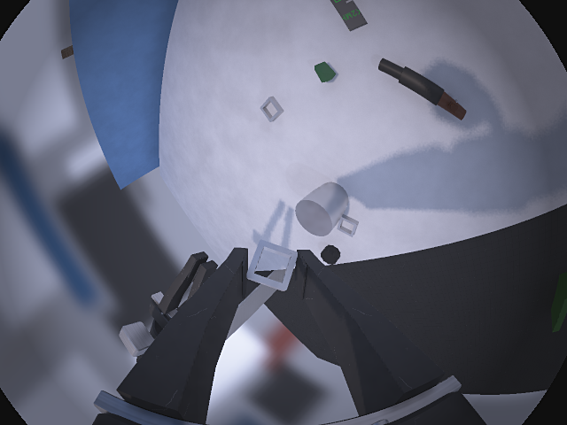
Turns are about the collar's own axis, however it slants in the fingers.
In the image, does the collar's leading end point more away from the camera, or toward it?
Away
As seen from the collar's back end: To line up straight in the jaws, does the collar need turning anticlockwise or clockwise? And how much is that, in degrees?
Anticlockwise, 18°
